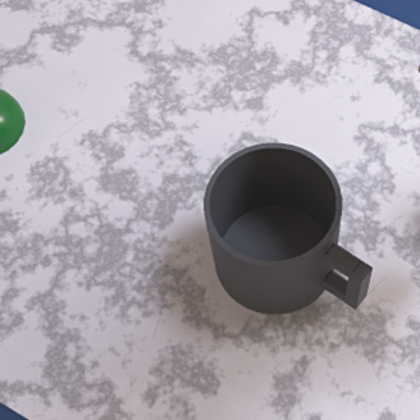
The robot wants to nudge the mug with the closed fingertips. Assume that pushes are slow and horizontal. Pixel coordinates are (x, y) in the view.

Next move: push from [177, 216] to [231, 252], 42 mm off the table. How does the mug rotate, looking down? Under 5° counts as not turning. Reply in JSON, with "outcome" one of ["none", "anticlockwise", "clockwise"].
{"outcome": "anticlockwise"}
